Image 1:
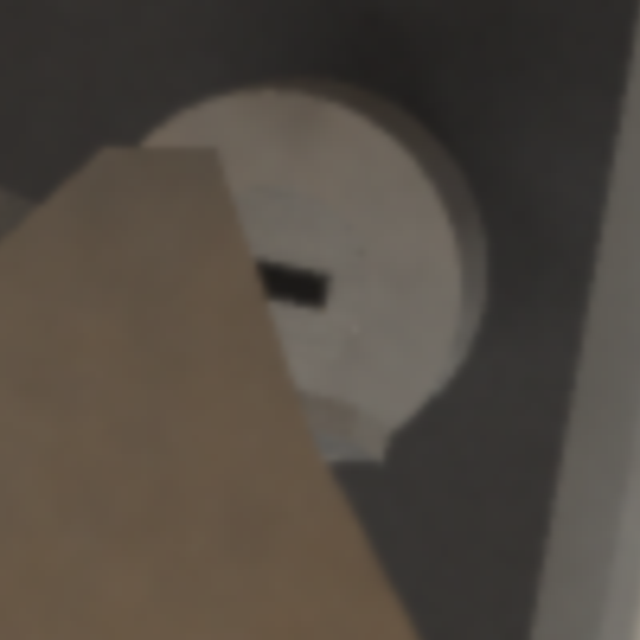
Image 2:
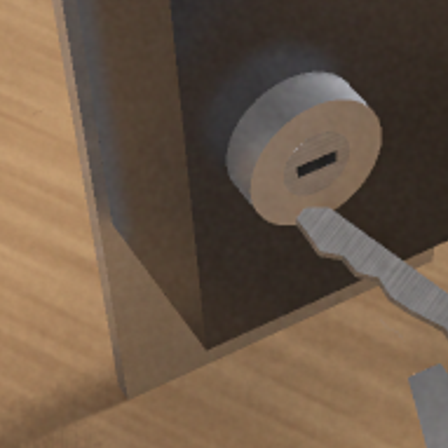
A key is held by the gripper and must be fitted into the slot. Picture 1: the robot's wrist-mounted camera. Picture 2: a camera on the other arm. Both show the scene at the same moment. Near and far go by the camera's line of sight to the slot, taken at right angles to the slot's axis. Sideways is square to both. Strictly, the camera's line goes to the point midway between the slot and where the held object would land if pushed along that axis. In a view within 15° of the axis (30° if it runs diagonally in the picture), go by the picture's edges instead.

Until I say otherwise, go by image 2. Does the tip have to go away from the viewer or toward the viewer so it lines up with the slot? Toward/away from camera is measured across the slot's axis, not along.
away
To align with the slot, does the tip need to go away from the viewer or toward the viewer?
away
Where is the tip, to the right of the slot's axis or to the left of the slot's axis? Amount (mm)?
left, 7.8 mm
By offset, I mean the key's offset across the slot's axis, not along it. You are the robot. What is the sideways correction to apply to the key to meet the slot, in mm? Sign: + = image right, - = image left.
+7.8 mm
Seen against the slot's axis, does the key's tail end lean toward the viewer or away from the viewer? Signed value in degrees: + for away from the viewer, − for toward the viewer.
31
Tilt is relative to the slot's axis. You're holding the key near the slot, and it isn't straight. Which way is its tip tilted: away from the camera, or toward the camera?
toward
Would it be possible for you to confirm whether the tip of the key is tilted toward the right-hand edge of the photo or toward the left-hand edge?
It is tilted toward the left-hand edge.
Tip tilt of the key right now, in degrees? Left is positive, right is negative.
+13°
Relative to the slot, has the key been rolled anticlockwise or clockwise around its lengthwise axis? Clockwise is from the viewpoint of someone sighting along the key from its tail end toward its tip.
anticlockwise
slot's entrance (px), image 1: (273, 281)
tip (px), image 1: (371, 444)
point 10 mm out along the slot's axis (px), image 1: (230, 307)
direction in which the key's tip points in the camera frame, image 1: [0.51, 0.30, 0.81]
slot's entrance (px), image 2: (316, 164)
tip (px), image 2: (299, 215)
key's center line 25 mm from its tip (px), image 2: (424, 305)
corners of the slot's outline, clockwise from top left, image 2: (296, 166), (336, 149), (336, 161), (297, 178)
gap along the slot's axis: 14.3 mm
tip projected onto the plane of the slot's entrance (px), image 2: (256, 164)
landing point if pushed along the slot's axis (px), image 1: (424, 397)
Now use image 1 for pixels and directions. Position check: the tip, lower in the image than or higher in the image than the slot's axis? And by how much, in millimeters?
lower, 7.7 mm
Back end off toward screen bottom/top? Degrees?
Toward screen top, 24°
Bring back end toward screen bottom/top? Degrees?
Toward screen bottom, 24°
